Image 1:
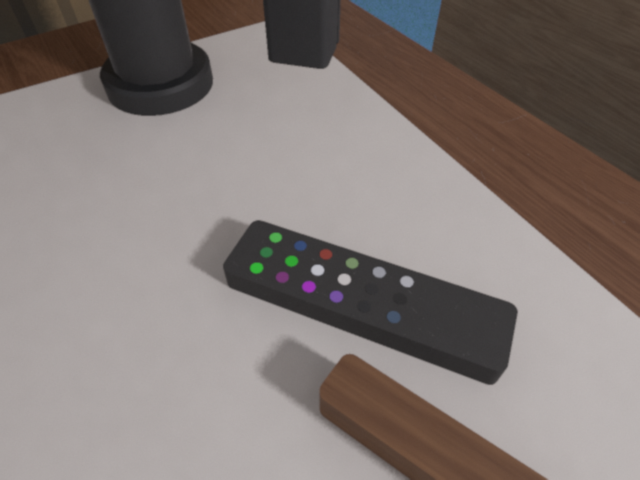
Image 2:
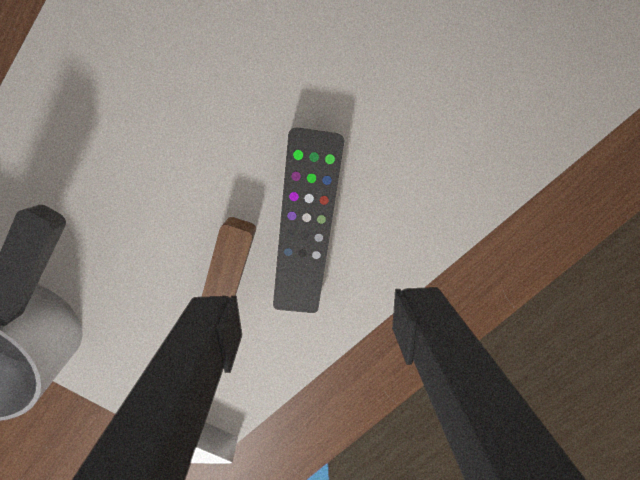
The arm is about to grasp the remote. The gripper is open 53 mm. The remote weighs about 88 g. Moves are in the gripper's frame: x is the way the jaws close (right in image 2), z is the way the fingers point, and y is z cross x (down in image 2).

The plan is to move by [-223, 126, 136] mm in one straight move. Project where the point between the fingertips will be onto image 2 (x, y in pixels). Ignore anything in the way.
[70, 351]

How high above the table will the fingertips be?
28 mm

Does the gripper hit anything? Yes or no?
Yes

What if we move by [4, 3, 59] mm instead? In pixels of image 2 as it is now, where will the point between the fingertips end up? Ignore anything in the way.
[322, 250]

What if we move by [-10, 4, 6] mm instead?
[289, 313]

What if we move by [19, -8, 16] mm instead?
[364, 269]

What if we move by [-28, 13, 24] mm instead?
[252, 307]
